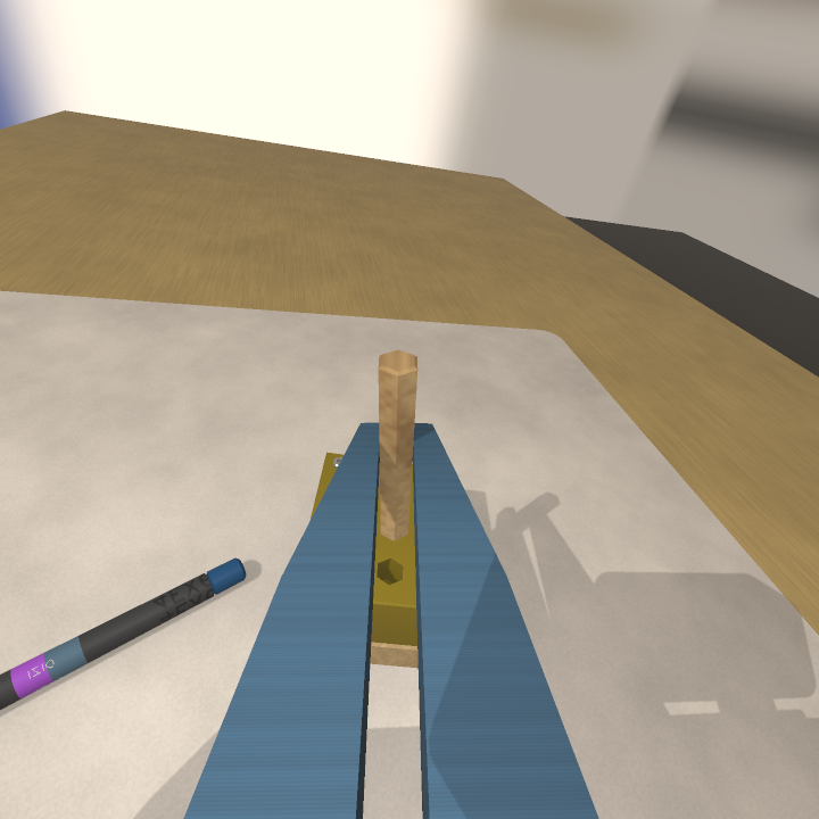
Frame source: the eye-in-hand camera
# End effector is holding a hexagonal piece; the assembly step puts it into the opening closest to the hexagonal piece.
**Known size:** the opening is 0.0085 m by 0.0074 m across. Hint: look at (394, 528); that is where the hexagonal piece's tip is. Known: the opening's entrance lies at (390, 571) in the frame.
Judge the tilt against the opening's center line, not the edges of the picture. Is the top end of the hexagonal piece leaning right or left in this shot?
Left.

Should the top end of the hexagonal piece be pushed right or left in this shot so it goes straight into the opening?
Right.

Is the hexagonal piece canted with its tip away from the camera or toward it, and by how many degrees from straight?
Tip away from the camera, 5°

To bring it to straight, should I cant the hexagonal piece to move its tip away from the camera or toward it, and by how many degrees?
Tip toward the camera, 5°

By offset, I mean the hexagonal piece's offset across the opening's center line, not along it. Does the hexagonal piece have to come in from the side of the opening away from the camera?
Yes

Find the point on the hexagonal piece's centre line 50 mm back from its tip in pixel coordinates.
(397, 377)

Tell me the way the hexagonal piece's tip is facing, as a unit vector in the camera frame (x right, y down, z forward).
[-0.04, 0.75, 0.66]

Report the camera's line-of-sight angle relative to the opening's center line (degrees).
32°

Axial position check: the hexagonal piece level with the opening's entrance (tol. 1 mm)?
no

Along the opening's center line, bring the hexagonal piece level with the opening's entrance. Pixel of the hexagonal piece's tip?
(385, 565)
